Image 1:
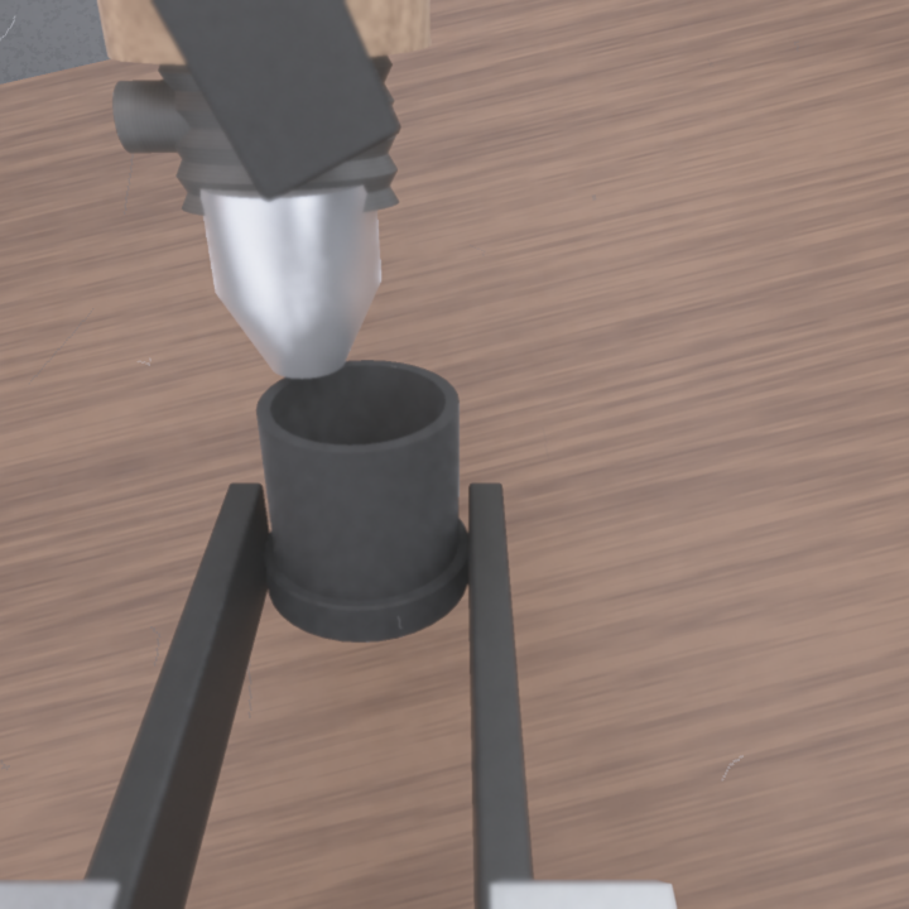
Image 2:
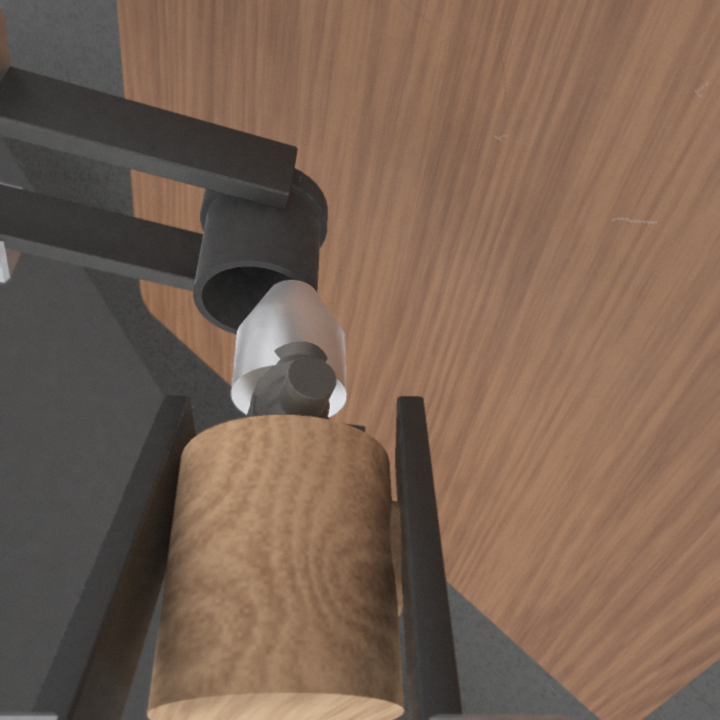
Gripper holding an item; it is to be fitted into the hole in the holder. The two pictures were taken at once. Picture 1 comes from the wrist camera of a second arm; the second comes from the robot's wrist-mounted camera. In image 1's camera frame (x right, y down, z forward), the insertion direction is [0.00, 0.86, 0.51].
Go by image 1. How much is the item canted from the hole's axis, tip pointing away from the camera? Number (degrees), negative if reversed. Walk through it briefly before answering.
Tip at [308, 363]
20 mm back along its center line: [291, 210]
If it were straight, that would be at [294, 211]
The difference has a component of 1.4 px away from the camera
At about 2.22 px/mm, that's 1.4 / 2.22 = 0.6 mm
Its tail end leans asin(0.6 / 20) = 2° that way, so its tip points towards the camera
So: -2

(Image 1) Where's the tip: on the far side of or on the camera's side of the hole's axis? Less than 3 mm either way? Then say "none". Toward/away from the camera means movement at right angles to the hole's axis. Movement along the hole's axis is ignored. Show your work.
Image 1: tip at [308, 363], hole at [358, 401]
Image 2: tip at [292, 295], hole at [255, 302]
Let g be the gap along the axis, d the offset away from image 1's camera, and s the offset to the right in image 1
s ≈ -6.1 mm
In image 1 it looks 5.4 mm out along the axis: 0.89 g + 0.45 d + 0.01 s = 5.4
In image 2 it looks 7.2 mm across the axis (right is positive): 1.0 d + 0.05 s = 7.2
Solving: g = 2.3 mm, d = 7.5 mm
So: Far side

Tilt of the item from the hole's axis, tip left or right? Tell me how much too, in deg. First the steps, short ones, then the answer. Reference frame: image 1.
Tip at [308, 363]
20 mm back along its center line: [291, 210]
If it were straight, that would be at [294, 211]
The difference has a component of 2.8 px left
At about 8.4 px/mm, that's 2.8 / 8.4 = 0.3 mm
Its tail end leans asin(0.3 / 20) = 1° that way, so its tip points right
So: Right, 1 degree

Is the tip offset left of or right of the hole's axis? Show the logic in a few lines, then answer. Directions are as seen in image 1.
Tip at [308, 363], hole at [358, 401]
Gap along the axis ≈ 2.3 mm
Pushed straight in, it lands at [309, 379]
Its miss has a component of 47.0 px left
Scale that way ≈ 7.75 px/mm
Offset = 47.0 / 7.75 = 6.1 mm
So: Left
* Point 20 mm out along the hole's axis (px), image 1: [349, 247]
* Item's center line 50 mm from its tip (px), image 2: [284, 536]
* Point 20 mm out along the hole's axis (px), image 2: [246, 383]
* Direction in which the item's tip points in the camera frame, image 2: [-0.03, -0.82, 0.57]
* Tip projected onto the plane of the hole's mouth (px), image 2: [293, 287]
